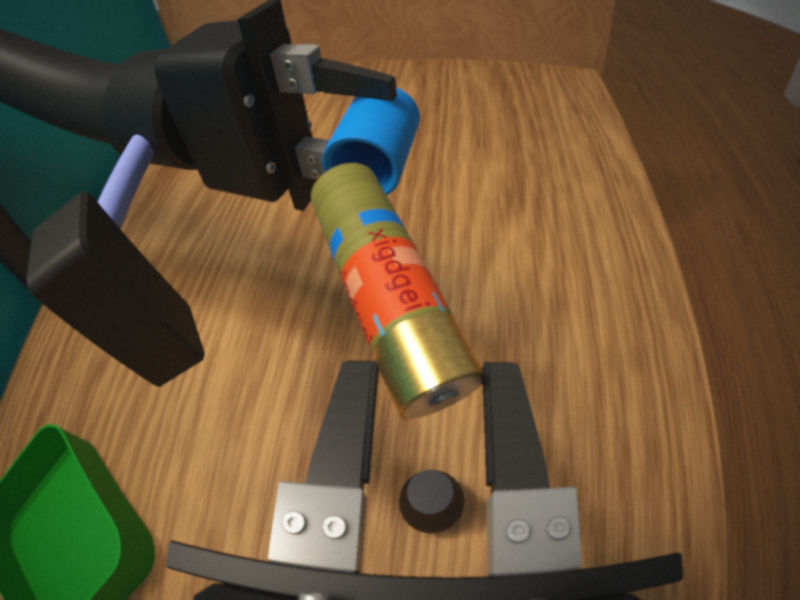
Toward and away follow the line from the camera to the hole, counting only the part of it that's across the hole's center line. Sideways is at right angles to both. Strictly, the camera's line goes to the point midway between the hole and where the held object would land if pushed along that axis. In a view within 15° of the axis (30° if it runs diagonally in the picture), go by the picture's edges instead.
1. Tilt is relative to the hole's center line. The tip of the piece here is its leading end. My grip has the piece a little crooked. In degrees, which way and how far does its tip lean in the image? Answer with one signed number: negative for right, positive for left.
32.0°
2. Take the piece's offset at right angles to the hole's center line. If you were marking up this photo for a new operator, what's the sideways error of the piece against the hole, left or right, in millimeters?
Left, 2 mm
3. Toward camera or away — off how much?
5 mm toward the camera.
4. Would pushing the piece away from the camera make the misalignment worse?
No
